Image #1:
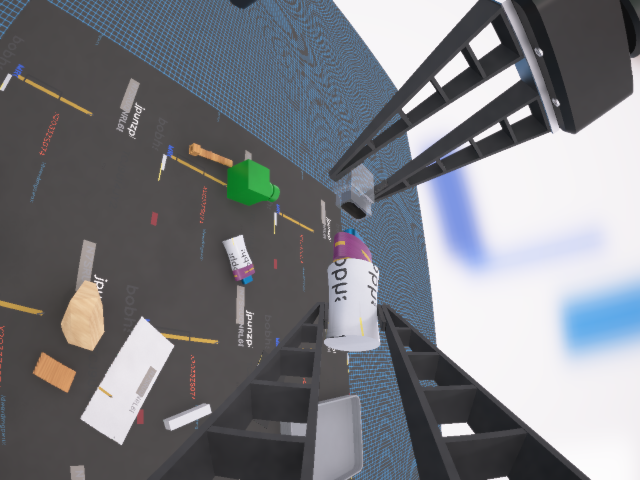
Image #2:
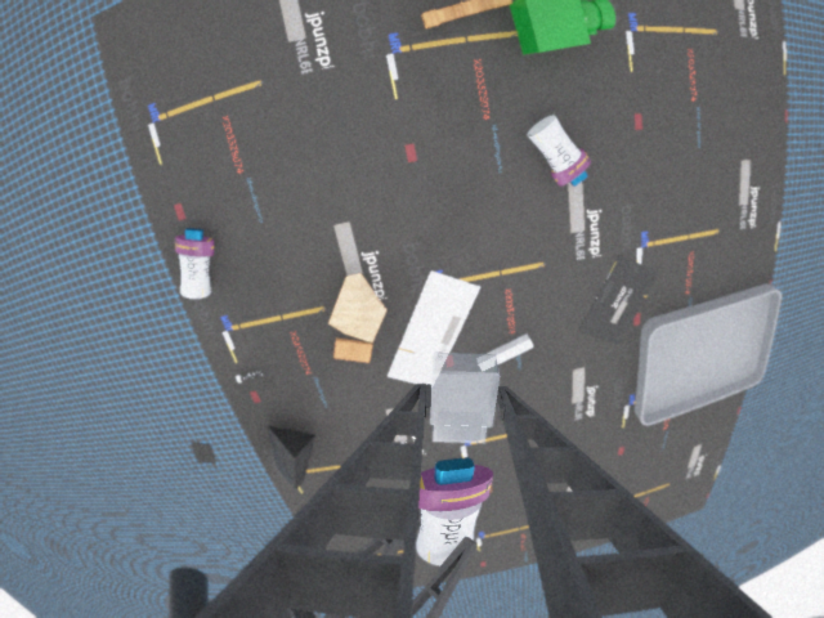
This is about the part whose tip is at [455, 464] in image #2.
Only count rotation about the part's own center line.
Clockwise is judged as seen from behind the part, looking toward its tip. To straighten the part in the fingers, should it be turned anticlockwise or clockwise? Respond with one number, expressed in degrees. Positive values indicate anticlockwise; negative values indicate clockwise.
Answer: -28
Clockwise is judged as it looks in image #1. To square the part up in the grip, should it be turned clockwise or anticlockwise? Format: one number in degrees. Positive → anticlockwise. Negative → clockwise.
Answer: -28
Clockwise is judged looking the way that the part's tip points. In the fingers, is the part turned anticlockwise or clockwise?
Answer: anticlockwise
